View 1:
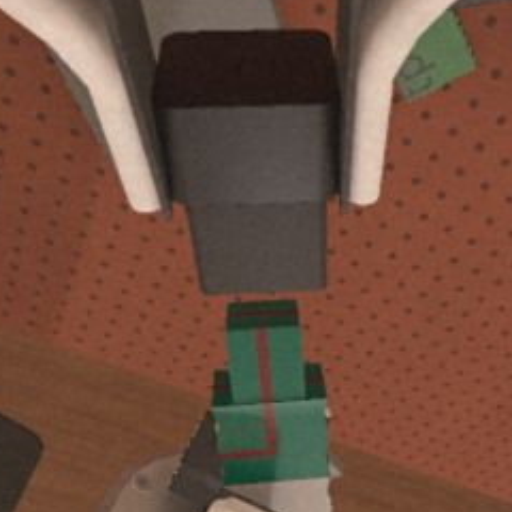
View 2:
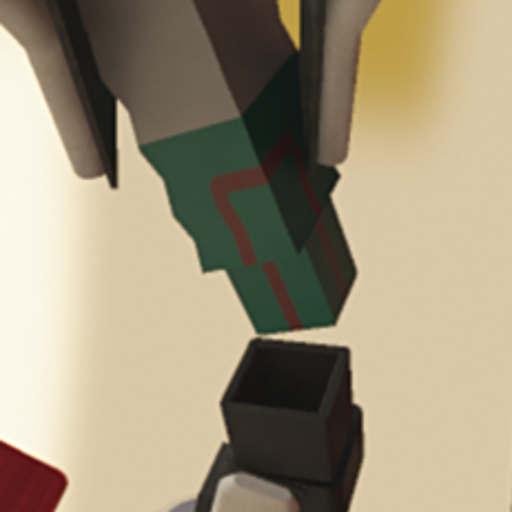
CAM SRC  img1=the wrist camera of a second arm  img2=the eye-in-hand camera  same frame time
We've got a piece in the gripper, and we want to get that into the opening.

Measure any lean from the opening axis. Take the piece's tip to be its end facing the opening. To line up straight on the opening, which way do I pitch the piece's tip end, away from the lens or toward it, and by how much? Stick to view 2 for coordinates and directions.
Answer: Away from the lens, 6°
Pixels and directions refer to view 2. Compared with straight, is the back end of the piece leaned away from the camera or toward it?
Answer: Away from the camera
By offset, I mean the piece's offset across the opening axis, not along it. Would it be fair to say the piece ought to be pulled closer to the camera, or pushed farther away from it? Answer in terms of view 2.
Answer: pushed
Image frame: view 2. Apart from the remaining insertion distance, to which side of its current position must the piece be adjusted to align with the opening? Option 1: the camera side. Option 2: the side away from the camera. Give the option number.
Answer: 2
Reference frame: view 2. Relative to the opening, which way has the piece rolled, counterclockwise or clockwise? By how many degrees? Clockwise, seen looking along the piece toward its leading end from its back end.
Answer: clockwise, 2°
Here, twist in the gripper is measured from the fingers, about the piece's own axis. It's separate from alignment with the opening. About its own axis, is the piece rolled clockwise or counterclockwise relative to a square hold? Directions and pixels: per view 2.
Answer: clockwise
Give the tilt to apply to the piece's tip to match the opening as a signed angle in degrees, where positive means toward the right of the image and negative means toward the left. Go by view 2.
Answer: -15°
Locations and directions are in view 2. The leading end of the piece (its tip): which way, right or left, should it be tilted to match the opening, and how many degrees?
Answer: Left, 15°
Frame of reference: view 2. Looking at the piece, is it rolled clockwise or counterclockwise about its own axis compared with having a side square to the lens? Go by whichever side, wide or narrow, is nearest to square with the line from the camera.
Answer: clockwise
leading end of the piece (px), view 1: (262, 313)
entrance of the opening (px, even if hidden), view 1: (263, 254)
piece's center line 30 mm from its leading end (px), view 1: (276, 470)
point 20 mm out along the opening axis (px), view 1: (273, 363)
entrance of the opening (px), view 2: (286, 375)
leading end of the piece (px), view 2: (309, 306)
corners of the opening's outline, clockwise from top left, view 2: (258, 344), (339, 352), (318, 411), (231, 400)
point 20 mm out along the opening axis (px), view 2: (270, 260)
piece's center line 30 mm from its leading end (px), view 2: (212, 75)
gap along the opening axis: 14.1 mm
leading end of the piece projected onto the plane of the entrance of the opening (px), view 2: (317, 385)
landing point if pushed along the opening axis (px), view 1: (254, 233)
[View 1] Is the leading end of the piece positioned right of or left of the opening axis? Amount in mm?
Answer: left, 1.0 mm
